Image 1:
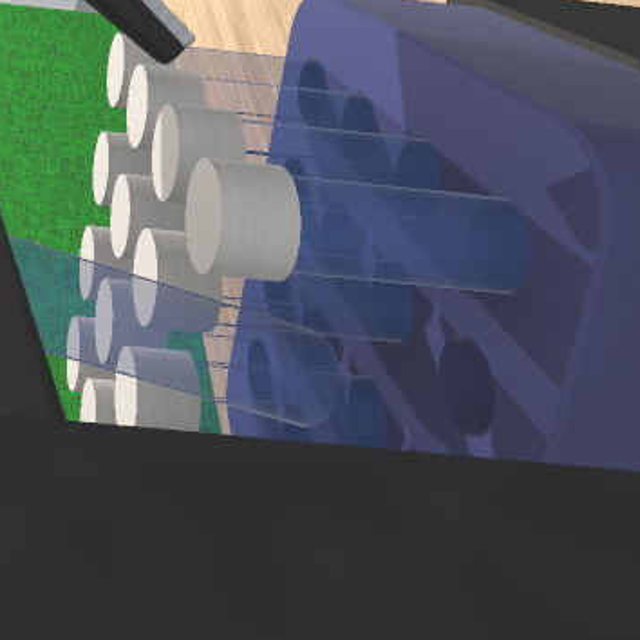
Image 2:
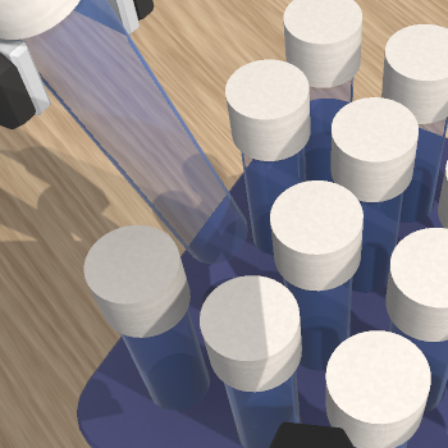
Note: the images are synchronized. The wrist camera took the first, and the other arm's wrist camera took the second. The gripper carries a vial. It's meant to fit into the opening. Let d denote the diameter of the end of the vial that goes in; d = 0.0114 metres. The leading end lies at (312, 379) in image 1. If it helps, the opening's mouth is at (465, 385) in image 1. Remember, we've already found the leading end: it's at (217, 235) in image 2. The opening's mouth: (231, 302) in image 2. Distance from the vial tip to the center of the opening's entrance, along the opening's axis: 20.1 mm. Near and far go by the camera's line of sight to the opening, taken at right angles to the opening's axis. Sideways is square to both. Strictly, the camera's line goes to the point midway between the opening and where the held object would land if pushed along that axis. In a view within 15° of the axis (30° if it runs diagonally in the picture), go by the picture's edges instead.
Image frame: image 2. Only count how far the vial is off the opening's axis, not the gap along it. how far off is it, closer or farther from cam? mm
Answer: farther, 0.9 mm
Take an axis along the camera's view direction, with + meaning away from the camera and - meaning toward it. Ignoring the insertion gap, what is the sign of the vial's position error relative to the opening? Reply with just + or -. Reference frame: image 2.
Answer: +
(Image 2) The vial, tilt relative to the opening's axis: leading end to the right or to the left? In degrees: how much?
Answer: Right, 13°
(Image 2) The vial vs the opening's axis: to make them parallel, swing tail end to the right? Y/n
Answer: Yes
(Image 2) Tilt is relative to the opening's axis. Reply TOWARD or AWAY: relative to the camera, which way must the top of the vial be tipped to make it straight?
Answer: AWAY
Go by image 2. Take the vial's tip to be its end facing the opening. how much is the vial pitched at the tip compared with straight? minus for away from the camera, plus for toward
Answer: -8°
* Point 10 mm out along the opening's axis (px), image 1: (389, 378)
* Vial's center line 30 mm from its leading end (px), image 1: (99, 314)
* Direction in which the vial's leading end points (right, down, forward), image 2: [0.22, 0.28, 0.93]
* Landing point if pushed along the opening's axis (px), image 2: (231, 299)
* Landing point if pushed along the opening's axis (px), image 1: (466, 393)
